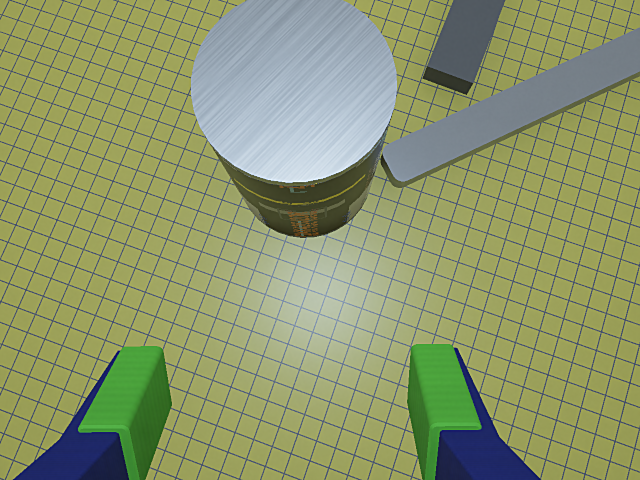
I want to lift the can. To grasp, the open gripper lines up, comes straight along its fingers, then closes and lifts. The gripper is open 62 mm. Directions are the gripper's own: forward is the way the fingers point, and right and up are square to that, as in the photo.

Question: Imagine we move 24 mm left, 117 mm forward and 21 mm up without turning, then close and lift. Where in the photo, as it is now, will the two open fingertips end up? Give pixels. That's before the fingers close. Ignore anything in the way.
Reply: (174, 162) and (317, 160)

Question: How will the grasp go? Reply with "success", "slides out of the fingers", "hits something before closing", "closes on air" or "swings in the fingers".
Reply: hits something before closing

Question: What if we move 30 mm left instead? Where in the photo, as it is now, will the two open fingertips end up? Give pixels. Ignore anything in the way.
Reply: (52, 377) and (291, 376)

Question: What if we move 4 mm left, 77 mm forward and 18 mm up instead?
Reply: (204, 202) and (372, 201)

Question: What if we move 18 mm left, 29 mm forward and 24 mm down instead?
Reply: (146, 377) and (337, 376)
